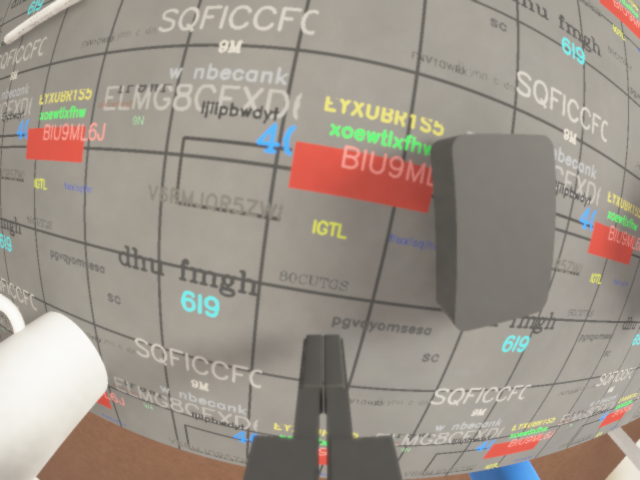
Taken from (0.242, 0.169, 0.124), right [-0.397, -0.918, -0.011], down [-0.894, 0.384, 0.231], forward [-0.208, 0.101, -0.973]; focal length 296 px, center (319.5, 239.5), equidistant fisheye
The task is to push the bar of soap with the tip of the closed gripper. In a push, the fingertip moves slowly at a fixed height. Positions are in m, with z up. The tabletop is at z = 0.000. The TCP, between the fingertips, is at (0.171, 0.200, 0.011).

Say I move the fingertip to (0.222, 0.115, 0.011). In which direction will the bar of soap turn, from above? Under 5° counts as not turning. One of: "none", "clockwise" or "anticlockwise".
clockwise
